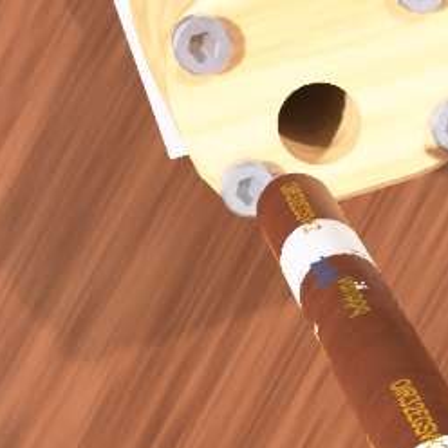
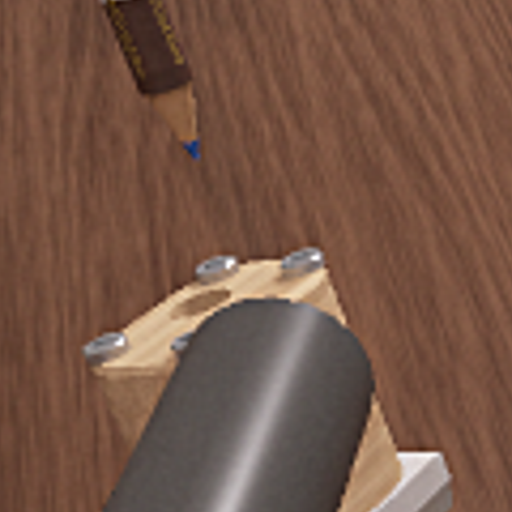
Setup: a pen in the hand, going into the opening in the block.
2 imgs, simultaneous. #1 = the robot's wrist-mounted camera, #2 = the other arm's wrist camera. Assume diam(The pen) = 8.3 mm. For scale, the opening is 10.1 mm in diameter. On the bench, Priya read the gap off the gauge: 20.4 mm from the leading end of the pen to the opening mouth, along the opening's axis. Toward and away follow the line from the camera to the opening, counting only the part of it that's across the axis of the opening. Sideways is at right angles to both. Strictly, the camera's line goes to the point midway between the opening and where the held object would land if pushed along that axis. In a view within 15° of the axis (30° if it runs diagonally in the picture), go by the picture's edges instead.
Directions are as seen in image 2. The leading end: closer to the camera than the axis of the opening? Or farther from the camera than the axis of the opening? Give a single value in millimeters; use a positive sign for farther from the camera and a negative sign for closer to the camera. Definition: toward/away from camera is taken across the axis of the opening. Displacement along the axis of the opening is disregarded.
4
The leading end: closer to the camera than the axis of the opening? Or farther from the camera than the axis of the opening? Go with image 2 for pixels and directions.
Farther
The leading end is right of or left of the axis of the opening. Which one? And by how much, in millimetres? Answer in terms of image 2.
Right, 8 mm
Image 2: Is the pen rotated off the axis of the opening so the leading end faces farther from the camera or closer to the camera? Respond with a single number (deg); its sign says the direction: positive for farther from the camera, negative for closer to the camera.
0
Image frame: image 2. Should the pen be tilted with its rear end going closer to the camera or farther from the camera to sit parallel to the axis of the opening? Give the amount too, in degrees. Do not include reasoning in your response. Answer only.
0 deg
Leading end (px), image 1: [276, 176]
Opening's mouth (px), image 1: [319, 124]
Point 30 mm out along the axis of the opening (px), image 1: [372, 205]
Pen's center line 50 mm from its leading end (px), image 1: [372, 347]
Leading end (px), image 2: [197, 158]
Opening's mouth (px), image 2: [199, 303]
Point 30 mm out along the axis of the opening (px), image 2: [123, 122]
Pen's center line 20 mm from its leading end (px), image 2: [146, 34]
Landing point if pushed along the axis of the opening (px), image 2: [246, 278]
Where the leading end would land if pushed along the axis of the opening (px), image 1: [246, 121]
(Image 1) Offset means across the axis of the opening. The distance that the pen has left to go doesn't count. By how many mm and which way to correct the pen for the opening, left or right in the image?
7 mm right
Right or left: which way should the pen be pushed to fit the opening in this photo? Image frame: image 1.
It should be pushed to the right.
